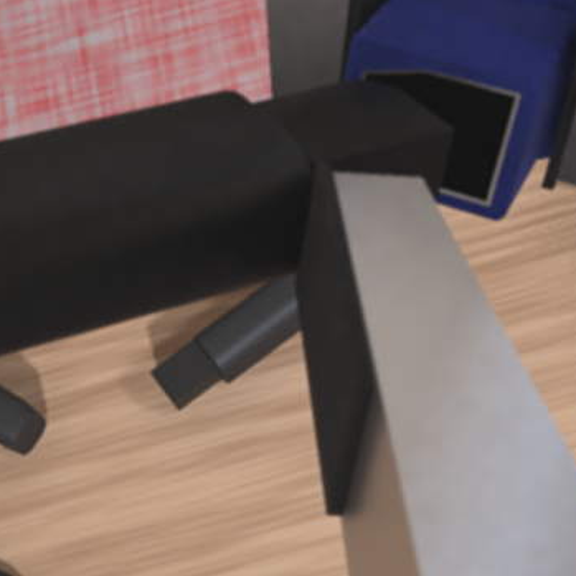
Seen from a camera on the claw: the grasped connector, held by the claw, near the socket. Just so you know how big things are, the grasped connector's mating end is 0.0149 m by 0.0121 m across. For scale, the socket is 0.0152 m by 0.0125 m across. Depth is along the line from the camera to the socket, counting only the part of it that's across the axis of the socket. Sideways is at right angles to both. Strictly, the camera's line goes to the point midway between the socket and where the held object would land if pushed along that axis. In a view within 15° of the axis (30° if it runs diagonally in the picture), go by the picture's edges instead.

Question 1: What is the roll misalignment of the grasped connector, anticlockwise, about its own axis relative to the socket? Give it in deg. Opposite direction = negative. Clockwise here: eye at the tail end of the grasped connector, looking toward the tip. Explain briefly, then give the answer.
Across its tip, its midline runs from (386, 197) to (408, 93)
Matched to the socket, that would run from (386, 196) to (408, 94)
So it's rolled about 0°
So: 0

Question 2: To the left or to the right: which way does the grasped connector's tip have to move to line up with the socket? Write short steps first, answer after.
Tip at (397, 146), socket at (428, 130)
Gap along the axis ≈ 5.1 mm
Pushed straight in, it lands at (413, 125)
Its miss has a component of 15.5 px to the left
Scale that way ≈ 9.7 px/mm
Offset = 15.5 / 9.7 = 1.6 mm
So: Right
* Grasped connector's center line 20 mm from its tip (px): (229, 189)
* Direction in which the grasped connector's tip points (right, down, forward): [0.91, -0.25, 0.34]
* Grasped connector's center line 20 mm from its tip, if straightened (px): (328, 241)
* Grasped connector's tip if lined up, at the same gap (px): (413, 151)
